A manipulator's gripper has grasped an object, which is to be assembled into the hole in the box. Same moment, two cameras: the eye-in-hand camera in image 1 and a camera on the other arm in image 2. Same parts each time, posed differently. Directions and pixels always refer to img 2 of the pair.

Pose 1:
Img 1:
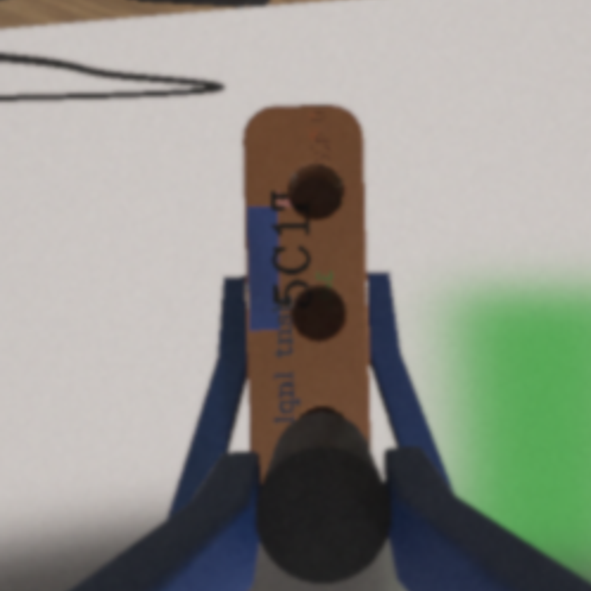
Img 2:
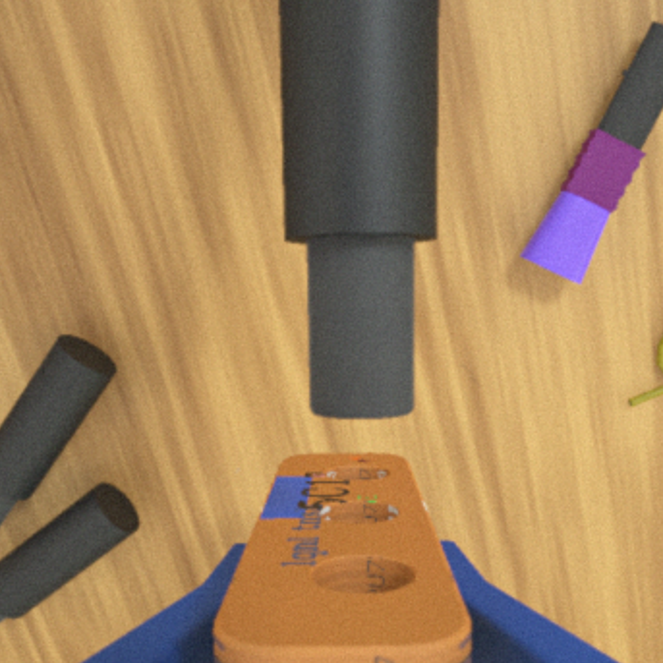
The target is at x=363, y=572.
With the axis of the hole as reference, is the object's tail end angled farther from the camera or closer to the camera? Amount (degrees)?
0°

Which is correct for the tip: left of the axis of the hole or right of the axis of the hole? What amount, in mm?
0.0 mm

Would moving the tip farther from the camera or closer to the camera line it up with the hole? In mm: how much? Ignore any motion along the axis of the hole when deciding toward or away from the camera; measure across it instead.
0.0 mm
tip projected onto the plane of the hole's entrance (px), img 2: x=363, y=572

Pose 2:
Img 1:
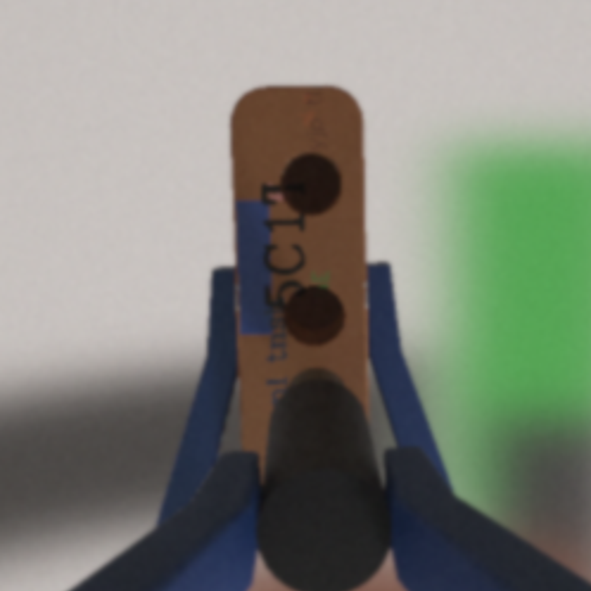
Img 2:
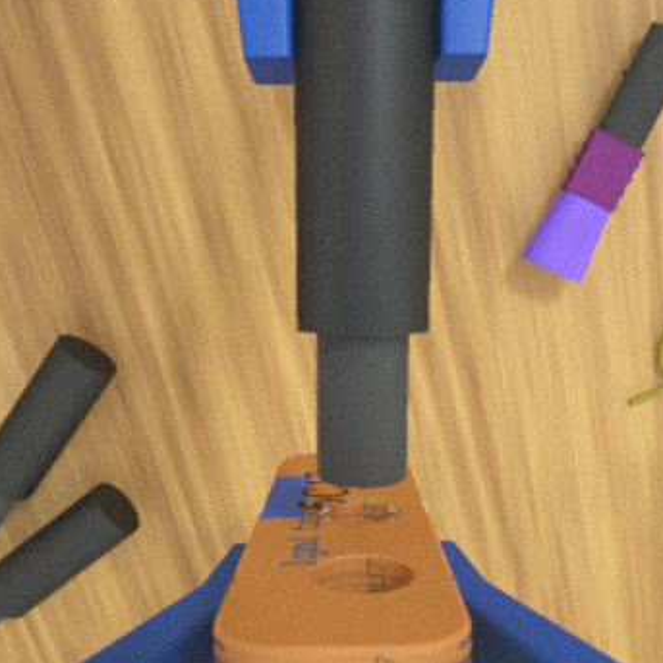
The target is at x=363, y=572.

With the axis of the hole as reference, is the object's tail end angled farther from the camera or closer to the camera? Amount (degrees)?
closer, 2°

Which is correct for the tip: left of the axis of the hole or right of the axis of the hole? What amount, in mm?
left, 0.1 mm

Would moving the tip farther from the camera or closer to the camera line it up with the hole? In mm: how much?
closer, 11.7 mm
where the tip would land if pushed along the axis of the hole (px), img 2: x=362, y=541

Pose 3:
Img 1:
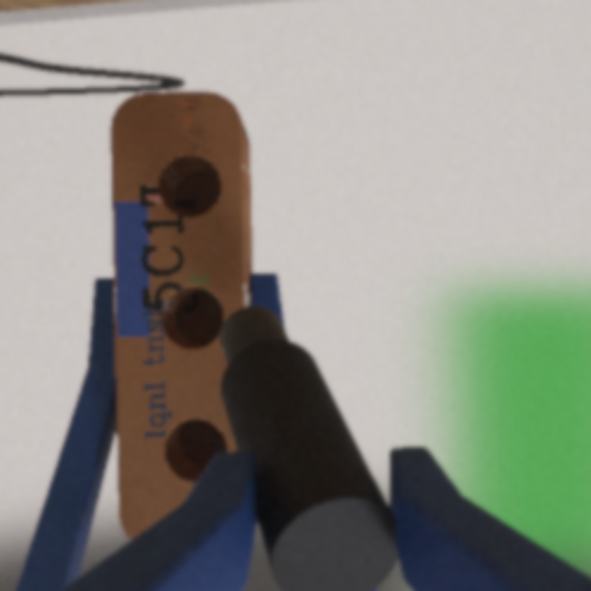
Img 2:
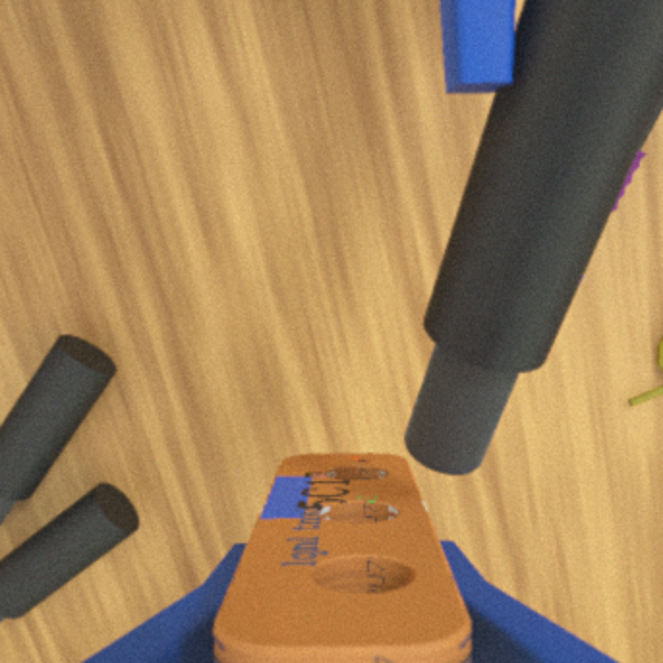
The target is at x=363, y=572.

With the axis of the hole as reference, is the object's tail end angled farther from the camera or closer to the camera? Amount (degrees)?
closer, 26°

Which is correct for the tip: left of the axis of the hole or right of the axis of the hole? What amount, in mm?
right, 10.4 mm

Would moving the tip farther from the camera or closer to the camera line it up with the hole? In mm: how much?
closer, 23.8 mm
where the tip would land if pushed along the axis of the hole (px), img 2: x=441, y=516

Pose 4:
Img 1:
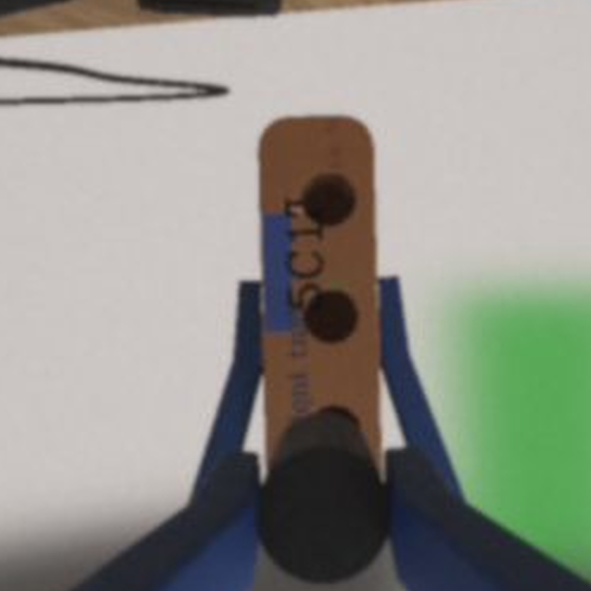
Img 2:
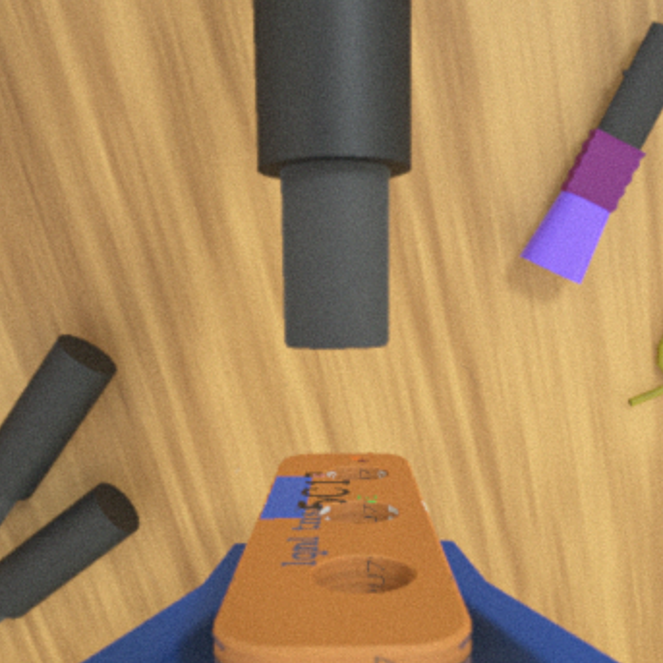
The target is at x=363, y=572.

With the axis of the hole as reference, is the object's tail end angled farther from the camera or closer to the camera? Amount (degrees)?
0°

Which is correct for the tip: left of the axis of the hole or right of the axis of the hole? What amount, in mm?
left, 2.8 mm

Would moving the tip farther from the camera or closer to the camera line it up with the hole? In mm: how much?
closer, 0.6 mm
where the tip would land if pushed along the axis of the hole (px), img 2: x=339, y=571

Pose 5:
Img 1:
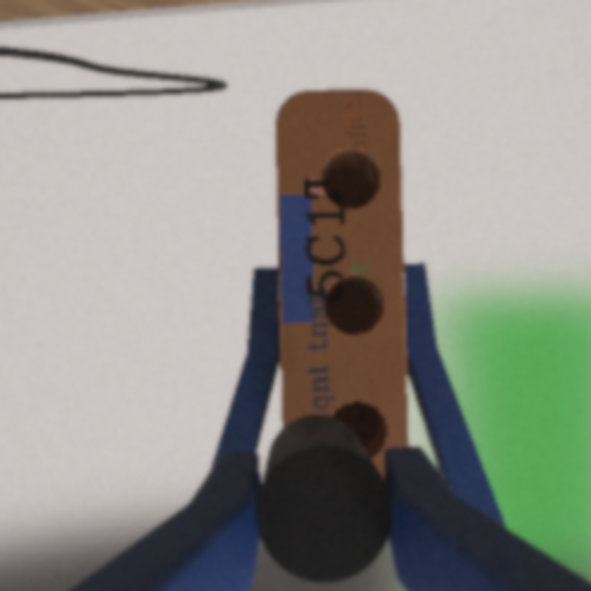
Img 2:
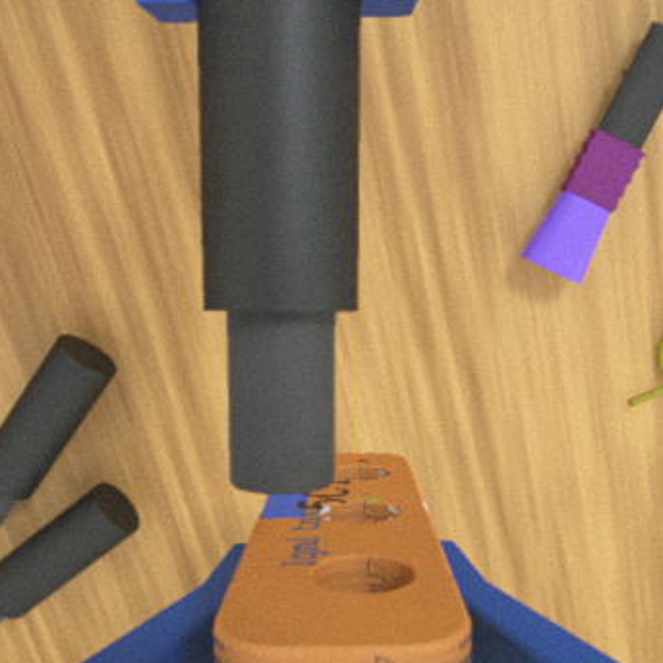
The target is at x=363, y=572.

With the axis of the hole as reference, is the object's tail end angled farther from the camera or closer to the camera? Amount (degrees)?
0°

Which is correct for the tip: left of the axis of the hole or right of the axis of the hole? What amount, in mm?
left, 9.2 mm

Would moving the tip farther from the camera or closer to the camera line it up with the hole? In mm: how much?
farther, 1.7 mm
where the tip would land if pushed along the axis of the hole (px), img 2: x=284, y=579

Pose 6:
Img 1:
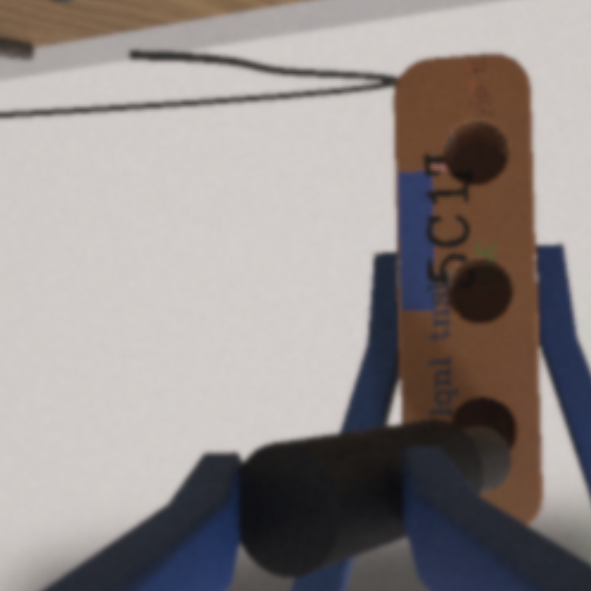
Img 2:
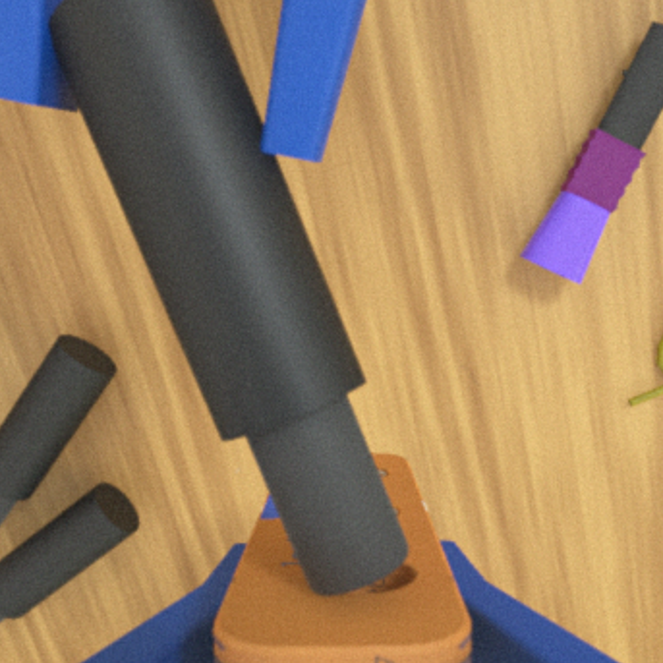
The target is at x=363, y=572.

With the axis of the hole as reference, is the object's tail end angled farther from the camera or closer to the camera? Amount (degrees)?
farther, 1°

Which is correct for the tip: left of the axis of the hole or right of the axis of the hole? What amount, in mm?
left, 0.3 mm

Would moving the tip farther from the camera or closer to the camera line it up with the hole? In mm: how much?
farther, 5.1 mm
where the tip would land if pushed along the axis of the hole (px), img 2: x=360, y=589
